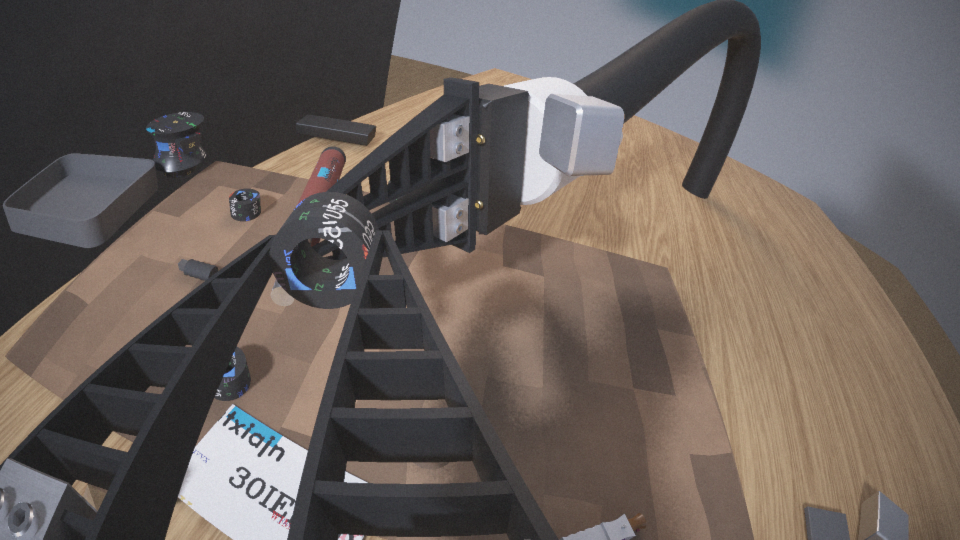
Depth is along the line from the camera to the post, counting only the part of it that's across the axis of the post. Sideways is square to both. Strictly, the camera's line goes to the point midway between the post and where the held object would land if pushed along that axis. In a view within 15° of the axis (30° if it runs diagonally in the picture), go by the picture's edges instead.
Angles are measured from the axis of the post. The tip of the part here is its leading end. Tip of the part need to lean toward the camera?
Yes
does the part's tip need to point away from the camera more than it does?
no
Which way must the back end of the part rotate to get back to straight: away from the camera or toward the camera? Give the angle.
Away from the camera, 1.6°
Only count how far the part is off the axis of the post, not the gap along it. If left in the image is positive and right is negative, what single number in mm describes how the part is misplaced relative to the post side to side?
-9.1 mm
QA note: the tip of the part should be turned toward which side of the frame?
Left
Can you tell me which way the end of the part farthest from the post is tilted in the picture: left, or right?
Left
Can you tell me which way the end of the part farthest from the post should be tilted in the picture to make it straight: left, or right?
Right
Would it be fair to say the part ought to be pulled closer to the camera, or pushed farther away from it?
pushed
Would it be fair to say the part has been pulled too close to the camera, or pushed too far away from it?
pulled
